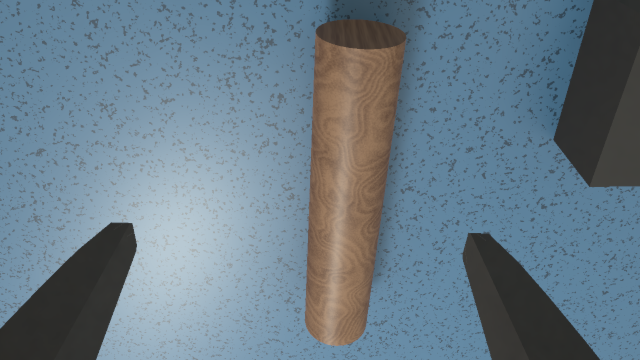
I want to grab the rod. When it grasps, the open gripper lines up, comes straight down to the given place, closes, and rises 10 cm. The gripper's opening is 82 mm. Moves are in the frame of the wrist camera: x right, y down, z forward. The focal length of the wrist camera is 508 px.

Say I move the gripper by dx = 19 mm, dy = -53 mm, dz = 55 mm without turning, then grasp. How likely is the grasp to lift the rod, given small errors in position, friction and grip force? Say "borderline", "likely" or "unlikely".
likely

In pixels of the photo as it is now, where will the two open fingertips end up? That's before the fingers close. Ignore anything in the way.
(244, 67) and (473, 76)

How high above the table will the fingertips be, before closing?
17 mm

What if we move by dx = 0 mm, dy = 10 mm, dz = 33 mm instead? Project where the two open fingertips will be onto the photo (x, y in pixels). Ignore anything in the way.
(173, 254) and (435, 261)

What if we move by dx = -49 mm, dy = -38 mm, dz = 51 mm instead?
(45, 107) and (283, 116)

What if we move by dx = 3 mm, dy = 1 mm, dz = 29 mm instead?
(180, 228) and (449, 236)
